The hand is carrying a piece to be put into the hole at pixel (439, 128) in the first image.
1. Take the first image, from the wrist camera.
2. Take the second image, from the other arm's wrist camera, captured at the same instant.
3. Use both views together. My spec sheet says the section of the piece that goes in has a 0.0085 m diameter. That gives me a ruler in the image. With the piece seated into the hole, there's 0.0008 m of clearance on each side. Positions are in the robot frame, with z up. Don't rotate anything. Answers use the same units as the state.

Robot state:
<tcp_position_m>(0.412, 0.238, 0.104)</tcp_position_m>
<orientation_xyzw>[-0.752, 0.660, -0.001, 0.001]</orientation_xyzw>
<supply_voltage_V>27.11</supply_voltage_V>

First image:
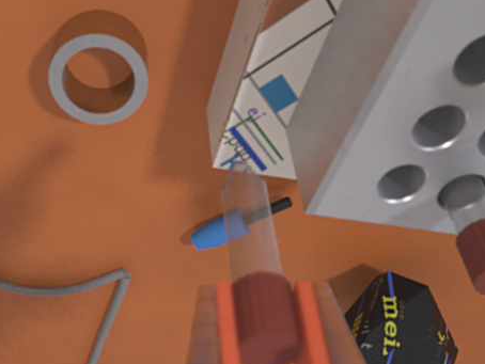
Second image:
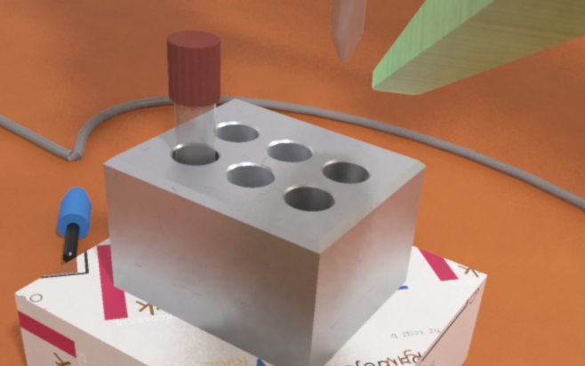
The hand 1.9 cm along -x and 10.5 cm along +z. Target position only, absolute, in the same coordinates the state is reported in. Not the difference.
(0.393, 0.238, 0.209)
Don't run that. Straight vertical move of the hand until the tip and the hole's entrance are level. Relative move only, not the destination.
(0.000, 0.000, -0.008)
